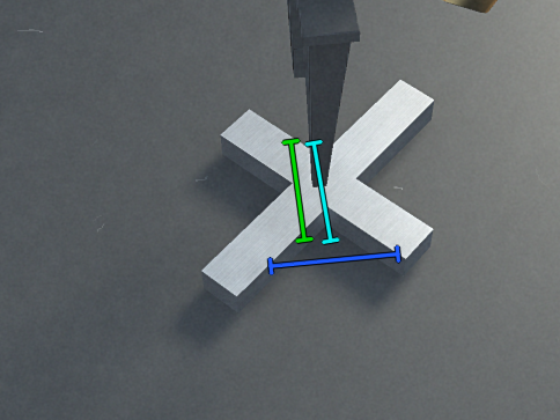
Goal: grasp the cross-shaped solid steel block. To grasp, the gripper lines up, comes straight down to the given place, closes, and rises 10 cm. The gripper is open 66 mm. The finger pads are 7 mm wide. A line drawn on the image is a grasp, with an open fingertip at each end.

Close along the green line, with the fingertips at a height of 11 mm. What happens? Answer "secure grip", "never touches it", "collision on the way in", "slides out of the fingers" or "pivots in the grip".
collision on the way in
